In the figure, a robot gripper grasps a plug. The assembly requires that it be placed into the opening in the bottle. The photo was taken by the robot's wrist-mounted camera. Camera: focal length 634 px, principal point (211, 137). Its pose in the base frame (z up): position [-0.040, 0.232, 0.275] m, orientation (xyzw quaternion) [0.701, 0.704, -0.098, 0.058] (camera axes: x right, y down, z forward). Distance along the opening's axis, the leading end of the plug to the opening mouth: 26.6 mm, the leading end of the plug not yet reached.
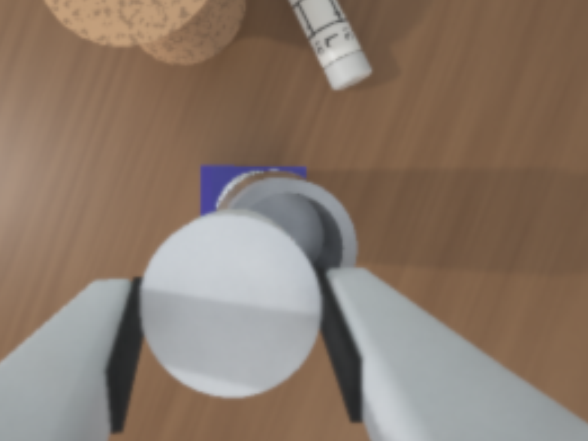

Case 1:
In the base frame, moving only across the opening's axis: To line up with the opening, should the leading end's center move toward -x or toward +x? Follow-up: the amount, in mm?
1 mm -x
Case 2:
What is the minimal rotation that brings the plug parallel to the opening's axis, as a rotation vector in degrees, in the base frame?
[-3, -3, 1]
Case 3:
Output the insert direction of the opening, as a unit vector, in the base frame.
[0.00, -0.20, -0.98]
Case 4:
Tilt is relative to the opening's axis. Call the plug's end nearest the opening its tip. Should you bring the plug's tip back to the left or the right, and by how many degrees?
The left, 3°
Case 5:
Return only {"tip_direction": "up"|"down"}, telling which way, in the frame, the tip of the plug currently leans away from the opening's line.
{"tip_direction": "up"}
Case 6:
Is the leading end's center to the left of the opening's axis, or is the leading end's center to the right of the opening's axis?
Left
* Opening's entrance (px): (288, 247)
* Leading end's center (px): (236, 266)
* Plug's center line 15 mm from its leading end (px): (233, 284)
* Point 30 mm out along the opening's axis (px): (304, 266)
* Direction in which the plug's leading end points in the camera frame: [0.07, 0.01, 1.00]
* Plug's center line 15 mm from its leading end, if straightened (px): (238, 280)
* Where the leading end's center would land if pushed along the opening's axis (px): (234, 250)
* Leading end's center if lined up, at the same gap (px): (302, 263)
